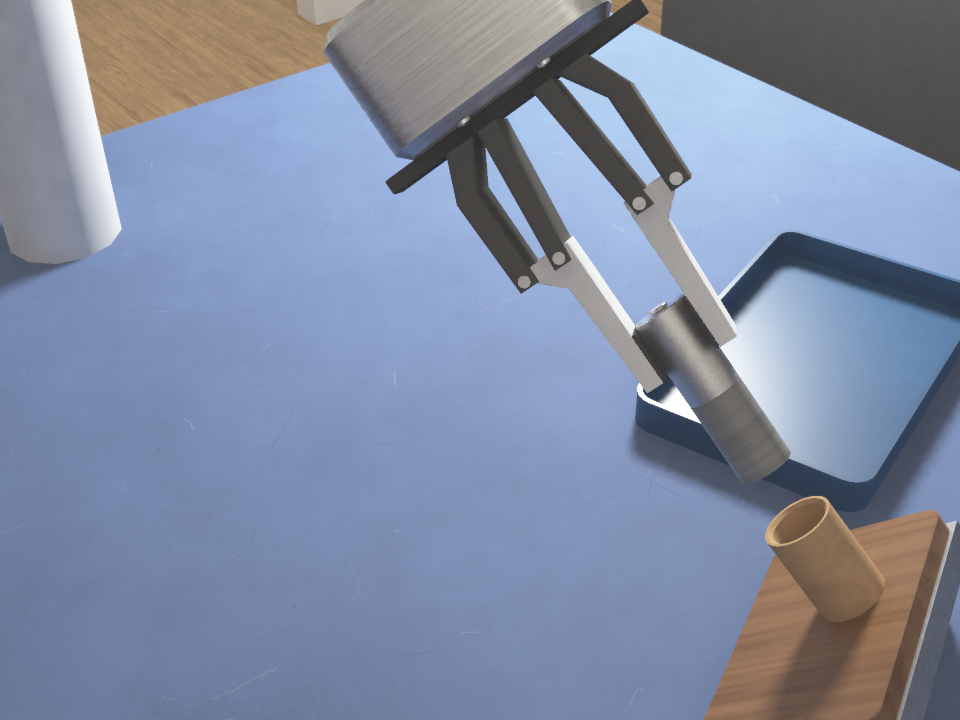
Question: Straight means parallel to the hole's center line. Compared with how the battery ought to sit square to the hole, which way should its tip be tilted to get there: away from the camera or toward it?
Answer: Away from the camera

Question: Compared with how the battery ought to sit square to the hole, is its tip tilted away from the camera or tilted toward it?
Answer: Toward it

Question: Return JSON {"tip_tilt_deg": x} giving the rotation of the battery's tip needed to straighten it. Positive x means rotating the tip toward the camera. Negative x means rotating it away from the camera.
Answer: {"tip_tilt_deg": -9}

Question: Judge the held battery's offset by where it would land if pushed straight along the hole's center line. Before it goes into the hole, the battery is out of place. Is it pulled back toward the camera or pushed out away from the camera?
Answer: Pushed out

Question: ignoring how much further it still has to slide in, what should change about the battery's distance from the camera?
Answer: make it closer

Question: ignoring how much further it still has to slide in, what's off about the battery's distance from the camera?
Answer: it's too far

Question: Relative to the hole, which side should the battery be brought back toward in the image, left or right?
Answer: Left
